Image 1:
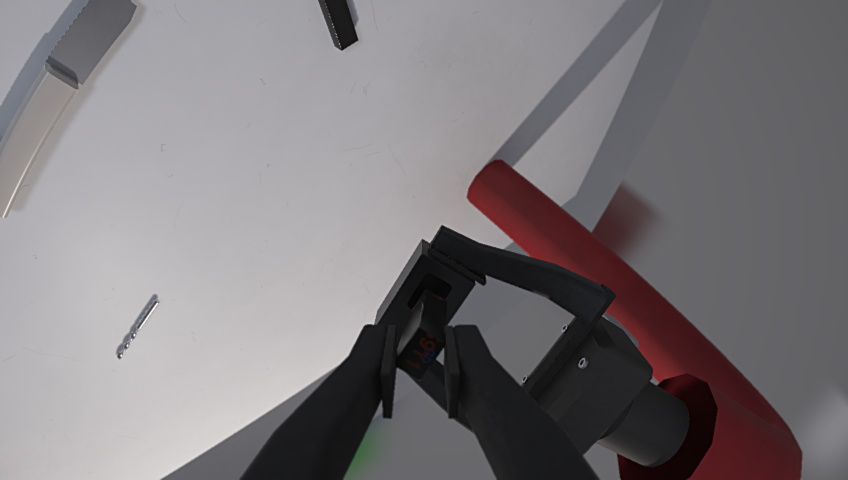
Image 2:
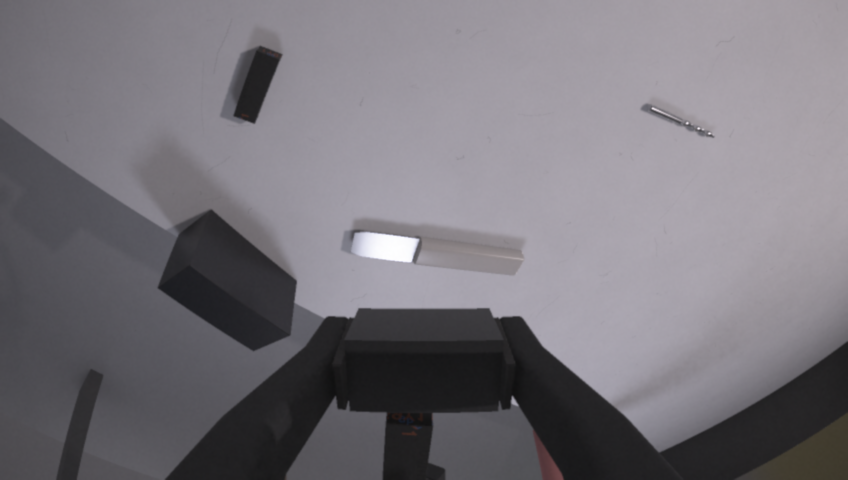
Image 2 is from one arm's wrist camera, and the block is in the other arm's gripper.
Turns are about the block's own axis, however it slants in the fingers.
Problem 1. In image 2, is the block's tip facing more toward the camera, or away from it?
toward

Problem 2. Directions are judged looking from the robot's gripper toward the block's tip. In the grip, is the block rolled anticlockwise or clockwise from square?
clockwise

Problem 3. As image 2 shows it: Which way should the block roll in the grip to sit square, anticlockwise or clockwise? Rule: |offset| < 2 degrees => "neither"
clockwise
